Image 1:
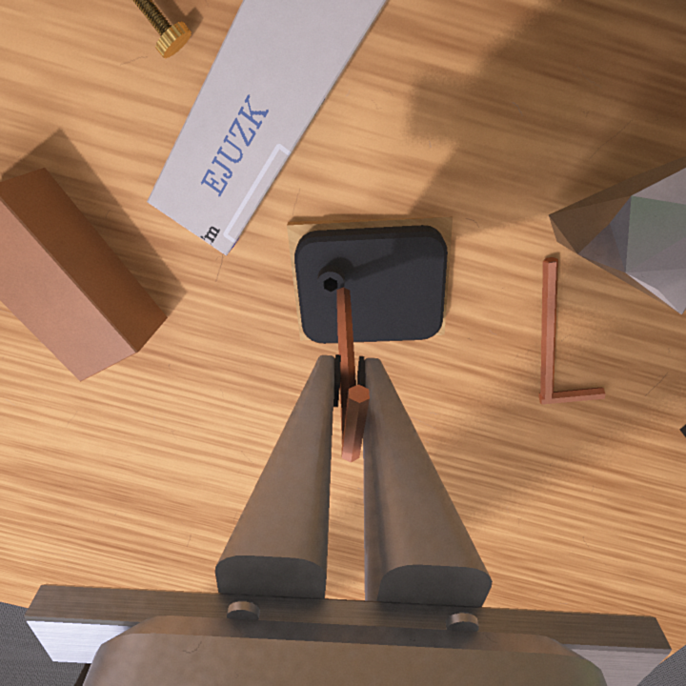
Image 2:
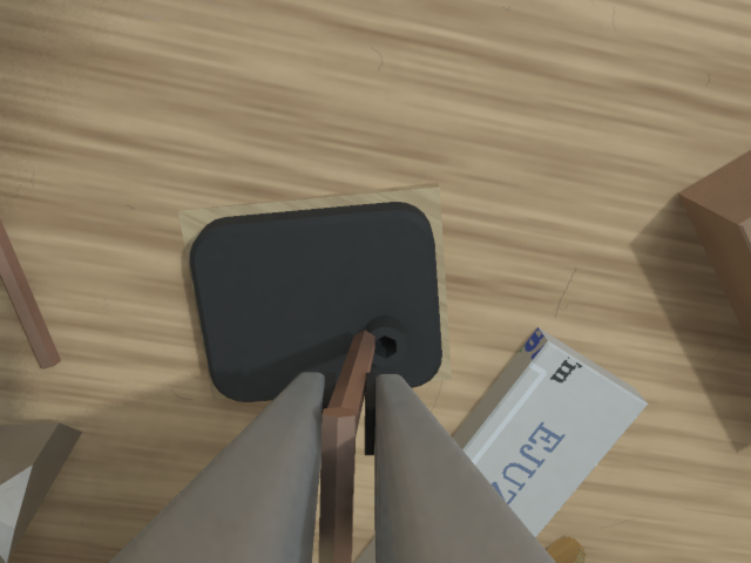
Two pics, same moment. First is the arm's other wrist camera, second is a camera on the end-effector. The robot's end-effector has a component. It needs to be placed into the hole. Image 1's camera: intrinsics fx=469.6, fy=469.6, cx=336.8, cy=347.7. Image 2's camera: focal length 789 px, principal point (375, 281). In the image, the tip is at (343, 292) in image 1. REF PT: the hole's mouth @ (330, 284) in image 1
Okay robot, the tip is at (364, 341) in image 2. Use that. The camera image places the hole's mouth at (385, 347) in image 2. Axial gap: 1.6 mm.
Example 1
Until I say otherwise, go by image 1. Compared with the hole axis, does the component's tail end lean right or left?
Right

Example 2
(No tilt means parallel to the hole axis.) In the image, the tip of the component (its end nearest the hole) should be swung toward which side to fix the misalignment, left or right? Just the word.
right
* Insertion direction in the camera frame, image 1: [0.03, -0.53, 0.85]
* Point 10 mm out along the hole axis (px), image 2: (386, 366)
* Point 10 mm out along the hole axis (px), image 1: (329, 296)
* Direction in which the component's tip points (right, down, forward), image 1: [-0.02, -0.71, 0.70]
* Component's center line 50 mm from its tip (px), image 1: (348, 398)

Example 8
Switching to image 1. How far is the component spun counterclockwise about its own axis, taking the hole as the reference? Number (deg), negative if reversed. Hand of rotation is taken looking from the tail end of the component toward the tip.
-7

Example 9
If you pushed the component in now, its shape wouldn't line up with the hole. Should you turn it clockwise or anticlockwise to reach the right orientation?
Turn it anticlockwise.
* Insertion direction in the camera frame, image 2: [-0.01, -0.35, 0.94]

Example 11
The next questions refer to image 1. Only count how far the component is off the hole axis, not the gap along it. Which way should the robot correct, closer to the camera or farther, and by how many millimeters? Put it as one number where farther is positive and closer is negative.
-2.0 mm

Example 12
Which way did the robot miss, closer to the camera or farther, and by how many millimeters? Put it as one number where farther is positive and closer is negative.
+2.0 mm

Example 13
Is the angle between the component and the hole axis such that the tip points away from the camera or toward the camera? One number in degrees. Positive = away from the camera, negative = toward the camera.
-13
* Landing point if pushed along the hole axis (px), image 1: (343, 290)
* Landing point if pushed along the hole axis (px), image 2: (364, 338)
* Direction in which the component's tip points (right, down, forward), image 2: [0.04, -0.12, 0.99]

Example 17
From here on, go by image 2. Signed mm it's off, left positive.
4.8 mm

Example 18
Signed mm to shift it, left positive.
-4.8 mm

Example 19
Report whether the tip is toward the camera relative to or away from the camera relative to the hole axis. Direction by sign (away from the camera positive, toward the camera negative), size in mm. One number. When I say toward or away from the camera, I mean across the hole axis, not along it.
-2.3

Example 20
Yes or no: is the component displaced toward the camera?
Yes

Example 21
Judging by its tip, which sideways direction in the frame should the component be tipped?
Left
